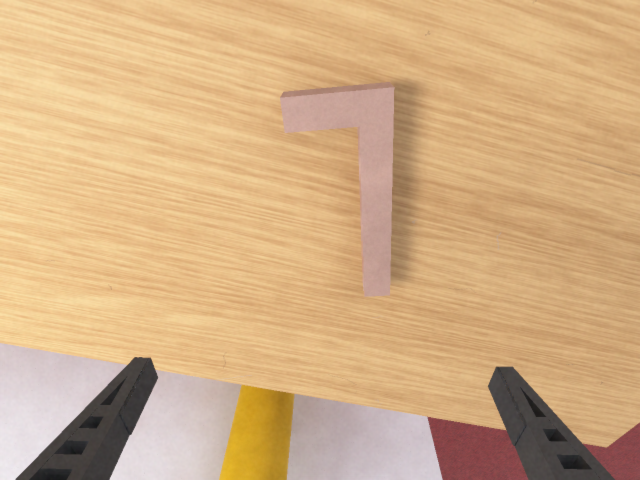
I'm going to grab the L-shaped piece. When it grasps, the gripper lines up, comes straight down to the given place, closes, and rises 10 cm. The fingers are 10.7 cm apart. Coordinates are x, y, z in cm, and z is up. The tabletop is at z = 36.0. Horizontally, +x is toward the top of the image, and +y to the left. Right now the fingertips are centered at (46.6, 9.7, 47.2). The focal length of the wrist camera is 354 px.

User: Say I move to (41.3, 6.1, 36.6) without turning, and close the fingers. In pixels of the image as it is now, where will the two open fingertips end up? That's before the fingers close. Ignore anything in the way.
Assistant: (298, 285) and (463, 288)

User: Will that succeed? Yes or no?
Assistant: Yes

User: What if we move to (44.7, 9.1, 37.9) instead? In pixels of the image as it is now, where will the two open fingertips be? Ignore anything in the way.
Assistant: (241, 251) and (429, 255)

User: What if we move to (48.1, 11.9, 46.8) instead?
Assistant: (76, 323) and (425, 332)

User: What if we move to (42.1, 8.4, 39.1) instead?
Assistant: (254, 300) and (439, 305)

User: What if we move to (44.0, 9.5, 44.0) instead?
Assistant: (205, 344) and (452, 350)

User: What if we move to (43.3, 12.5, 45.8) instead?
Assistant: (119, 390) and (385, 397)
